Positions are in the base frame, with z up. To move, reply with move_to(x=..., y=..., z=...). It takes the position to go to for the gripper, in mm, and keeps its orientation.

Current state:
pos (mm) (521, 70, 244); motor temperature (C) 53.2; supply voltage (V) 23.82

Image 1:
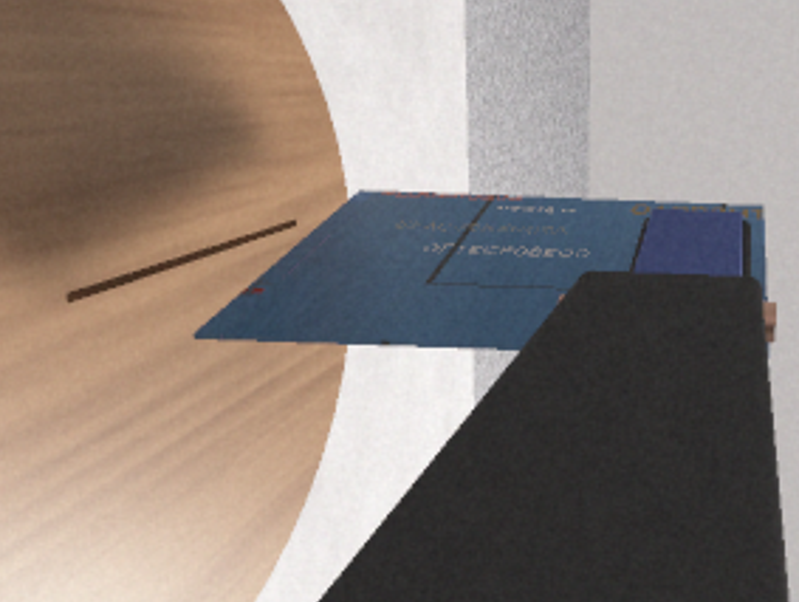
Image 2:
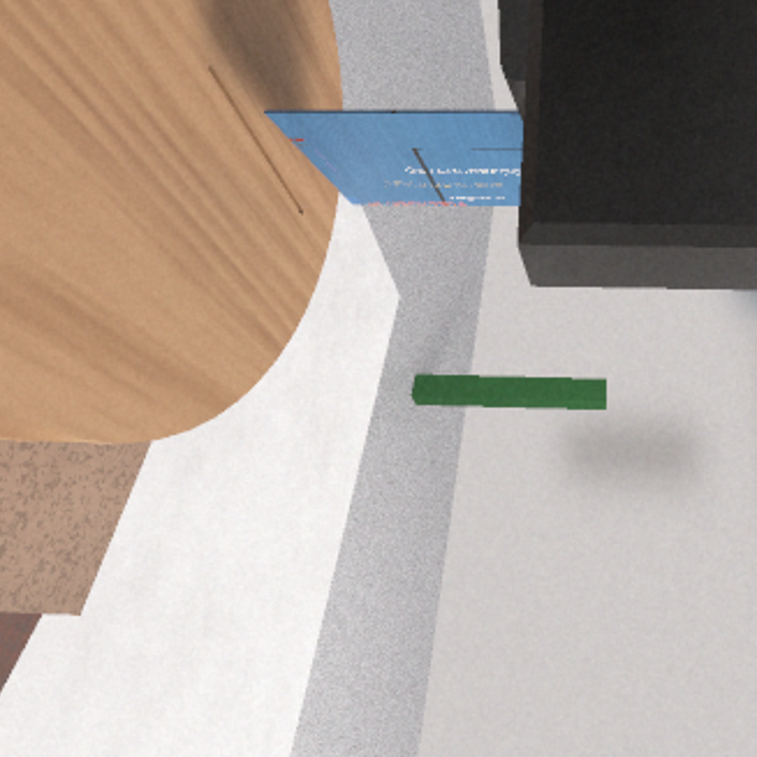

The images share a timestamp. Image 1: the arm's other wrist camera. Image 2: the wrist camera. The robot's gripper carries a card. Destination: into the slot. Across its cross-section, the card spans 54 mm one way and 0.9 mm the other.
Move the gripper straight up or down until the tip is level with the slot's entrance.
move_to(x=521, y=70, z=232)
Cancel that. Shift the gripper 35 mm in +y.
move_to(x=521, y=105, z=244)
